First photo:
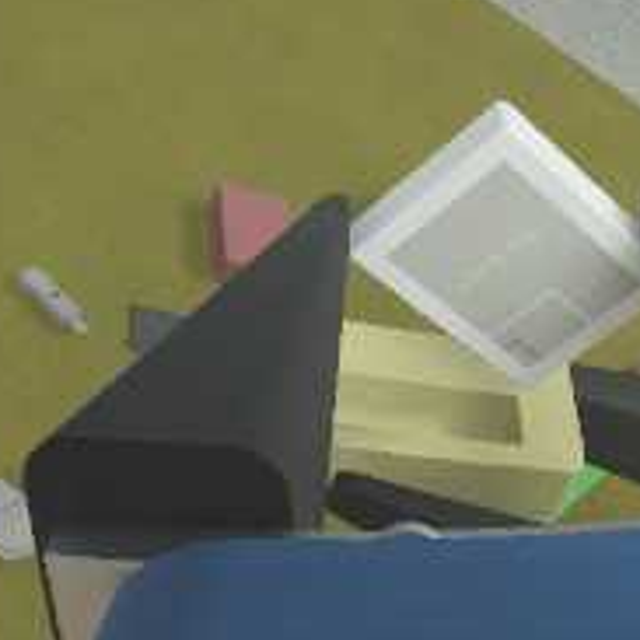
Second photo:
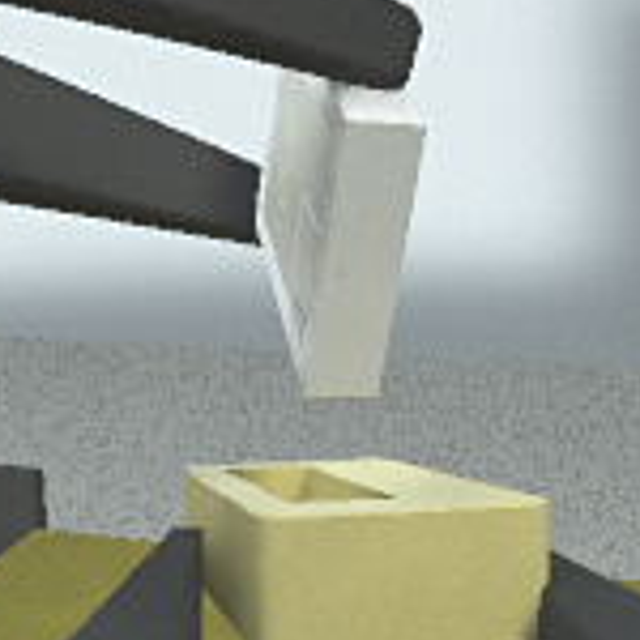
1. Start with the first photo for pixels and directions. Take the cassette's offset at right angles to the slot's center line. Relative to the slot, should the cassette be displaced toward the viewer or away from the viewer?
Toward the viewer
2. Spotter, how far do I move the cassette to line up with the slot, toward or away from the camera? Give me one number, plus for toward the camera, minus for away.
+1.9 mm
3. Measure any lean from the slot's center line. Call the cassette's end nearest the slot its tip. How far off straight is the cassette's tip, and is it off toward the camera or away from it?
11°, toward the camera
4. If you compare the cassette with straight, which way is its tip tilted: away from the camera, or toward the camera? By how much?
Toward the camera, 11 degrees
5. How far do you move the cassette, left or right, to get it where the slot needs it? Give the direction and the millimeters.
2.1 mm left
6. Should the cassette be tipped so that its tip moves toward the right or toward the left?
Its tip should move toward the right.
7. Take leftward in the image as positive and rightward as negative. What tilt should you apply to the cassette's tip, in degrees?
-31°
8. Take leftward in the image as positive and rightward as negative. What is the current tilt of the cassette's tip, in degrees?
31°
